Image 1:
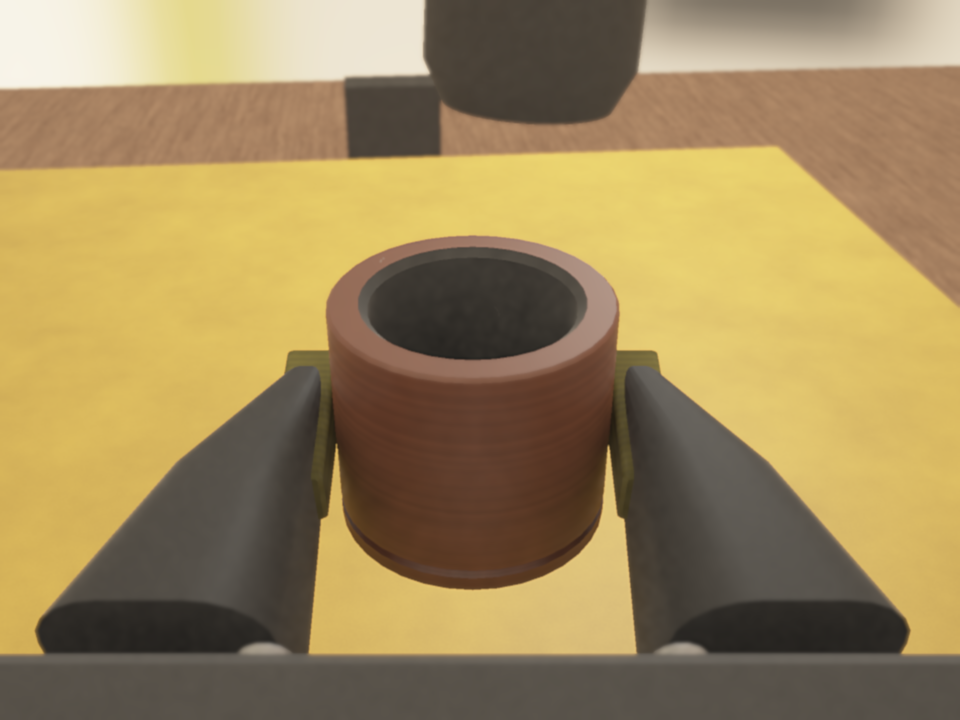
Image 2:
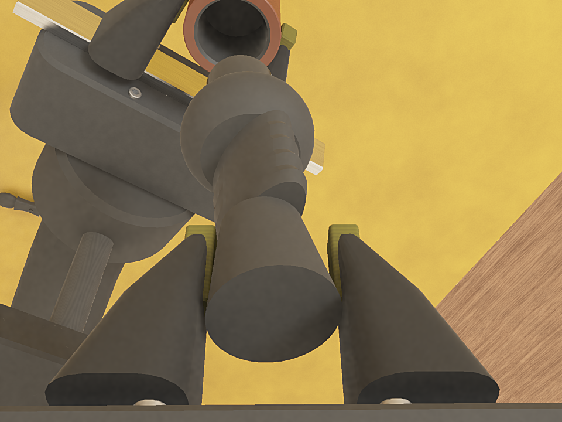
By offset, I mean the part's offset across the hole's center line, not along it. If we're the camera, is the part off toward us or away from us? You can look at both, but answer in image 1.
toward us

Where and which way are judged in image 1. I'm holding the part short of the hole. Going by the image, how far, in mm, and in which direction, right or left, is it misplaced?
5.4 mm, right

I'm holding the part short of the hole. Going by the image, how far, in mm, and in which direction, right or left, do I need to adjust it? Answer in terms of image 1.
5.4 mm, left

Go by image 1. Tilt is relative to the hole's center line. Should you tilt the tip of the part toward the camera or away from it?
away

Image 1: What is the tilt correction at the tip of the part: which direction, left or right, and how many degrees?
Right, 3°
